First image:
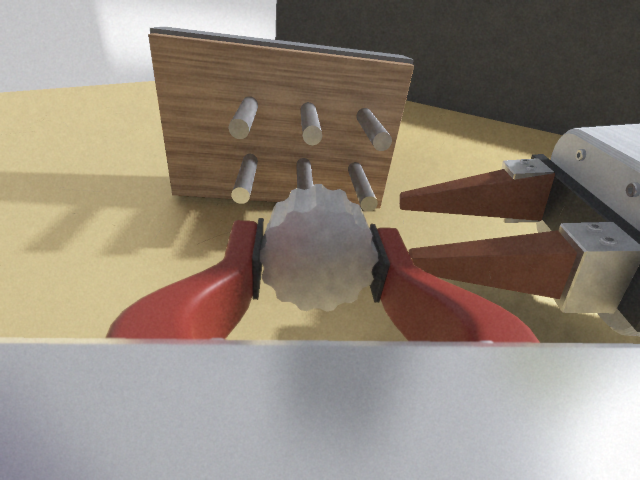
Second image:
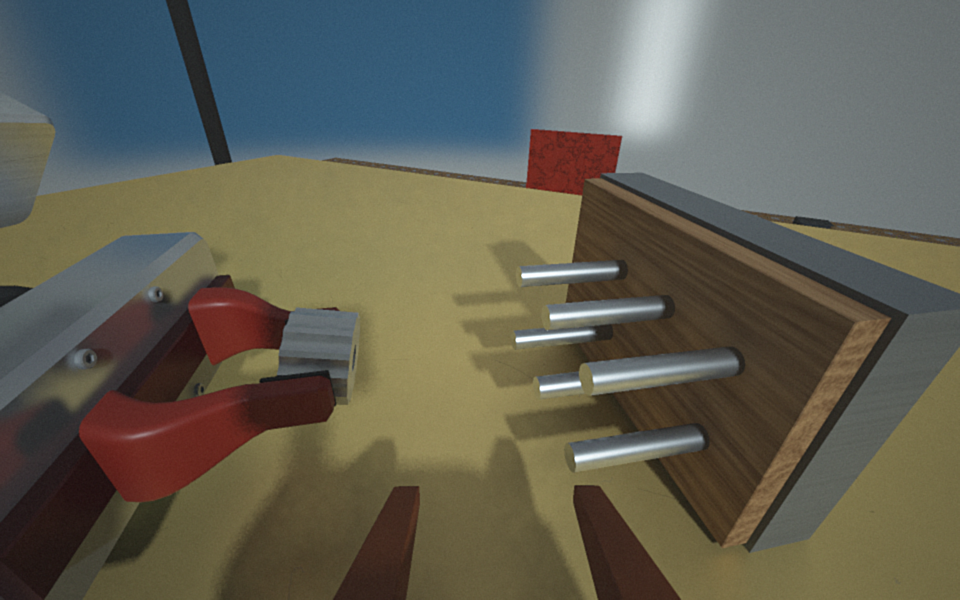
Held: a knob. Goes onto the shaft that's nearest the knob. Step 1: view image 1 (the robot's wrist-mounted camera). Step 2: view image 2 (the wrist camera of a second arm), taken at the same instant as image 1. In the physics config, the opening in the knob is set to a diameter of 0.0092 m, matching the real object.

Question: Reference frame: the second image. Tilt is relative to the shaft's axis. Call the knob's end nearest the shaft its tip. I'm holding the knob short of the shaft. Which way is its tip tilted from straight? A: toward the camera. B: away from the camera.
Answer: B

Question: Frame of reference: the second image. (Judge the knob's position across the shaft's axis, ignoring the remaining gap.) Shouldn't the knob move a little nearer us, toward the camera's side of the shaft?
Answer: Yes

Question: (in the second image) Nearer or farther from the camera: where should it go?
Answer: nearer

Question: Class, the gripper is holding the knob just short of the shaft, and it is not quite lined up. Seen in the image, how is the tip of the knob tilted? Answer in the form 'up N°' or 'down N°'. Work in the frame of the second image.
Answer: down 10°

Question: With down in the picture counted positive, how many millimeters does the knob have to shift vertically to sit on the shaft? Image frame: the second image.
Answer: -7.5 mm

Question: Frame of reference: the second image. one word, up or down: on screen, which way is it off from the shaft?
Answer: down
